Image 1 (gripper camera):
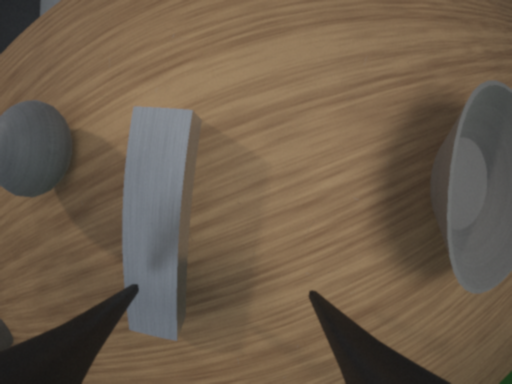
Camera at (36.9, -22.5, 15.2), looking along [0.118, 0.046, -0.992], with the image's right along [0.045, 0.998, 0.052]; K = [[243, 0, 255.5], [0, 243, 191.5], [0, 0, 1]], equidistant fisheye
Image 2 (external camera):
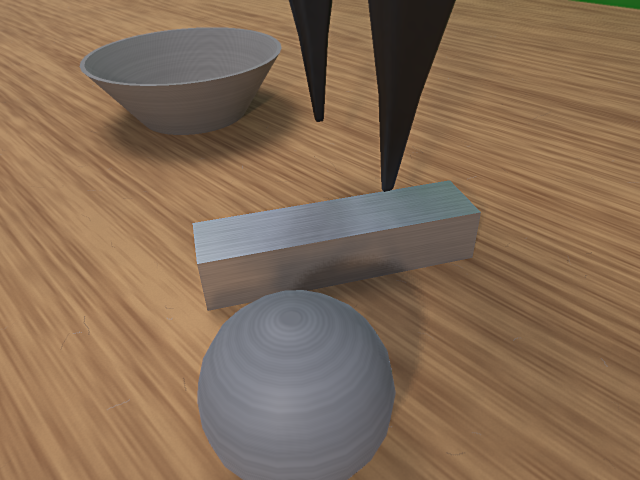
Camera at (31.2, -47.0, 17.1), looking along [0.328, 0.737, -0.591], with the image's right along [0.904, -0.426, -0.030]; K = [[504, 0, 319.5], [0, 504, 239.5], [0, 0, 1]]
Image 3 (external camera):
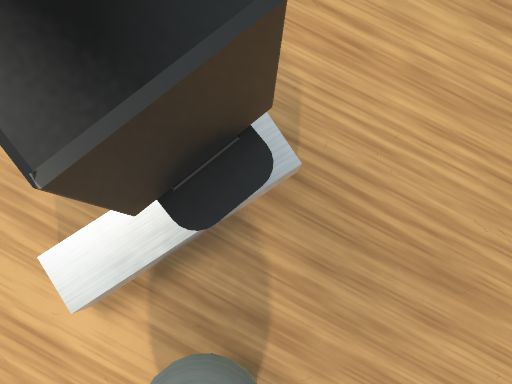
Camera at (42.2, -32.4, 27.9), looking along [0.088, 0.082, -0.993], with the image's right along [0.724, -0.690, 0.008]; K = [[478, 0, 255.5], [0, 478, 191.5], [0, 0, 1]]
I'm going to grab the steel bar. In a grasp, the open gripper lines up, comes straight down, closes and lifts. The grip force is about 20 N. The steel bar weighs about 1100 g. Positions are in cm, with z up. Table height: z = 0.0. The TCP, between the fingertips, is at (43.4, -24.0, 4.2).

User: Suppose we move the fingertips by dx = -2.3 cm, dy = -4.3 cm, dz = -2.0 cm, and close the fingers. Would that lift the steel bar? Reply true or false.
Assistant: true

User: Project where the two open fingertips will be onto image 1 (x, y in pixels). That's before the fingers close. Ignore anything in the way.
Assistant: (87, 235) and (225, 246)

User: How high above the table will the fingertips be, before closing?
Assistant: 2.2 cm
